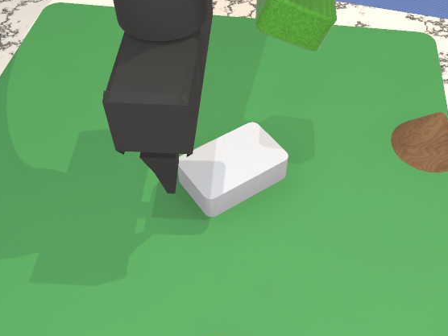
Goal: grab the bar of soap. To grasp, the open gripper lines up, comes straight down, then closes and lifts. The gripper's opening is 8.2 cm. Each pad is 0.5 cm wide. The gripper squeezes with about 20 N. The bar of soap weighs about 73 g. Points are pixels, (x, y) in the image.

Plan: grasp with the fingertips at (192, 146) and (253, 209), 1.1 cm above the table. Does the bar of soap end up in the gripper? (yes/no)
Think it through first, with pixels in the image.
Way in: clear.
The fingers overlap it by 1.2 cm from their tips.
Width at the pads: 5.0 cm
Once gripped, the pads press on it head-on.
Weight: about 73 g
Center of mass: (232, 167), 1.2 cm horizontally from the middle of where it's gripped
The pads can hold that.
Answer: yes
